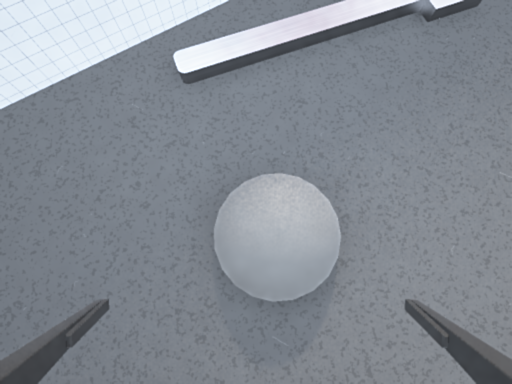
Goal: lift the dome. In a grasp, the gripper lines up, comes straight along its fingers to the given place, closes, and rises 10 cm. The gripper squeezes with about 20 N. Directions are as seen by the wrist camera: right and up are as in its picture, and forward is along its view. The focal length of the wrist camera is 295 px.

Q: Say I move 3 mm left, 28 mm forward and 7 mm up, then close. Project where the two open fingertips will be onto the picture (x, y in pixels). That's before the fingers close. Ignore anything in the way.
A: (134, 264) and (367, 264)

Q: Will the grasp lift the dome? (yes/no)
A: no

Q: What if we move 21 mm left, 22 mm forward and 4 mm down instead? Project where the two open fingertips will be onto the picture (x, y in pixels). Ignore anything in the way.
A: (85, 293) and (329, 293)

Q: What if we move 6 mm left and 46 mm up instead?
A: (91, 174) and (386, 173)
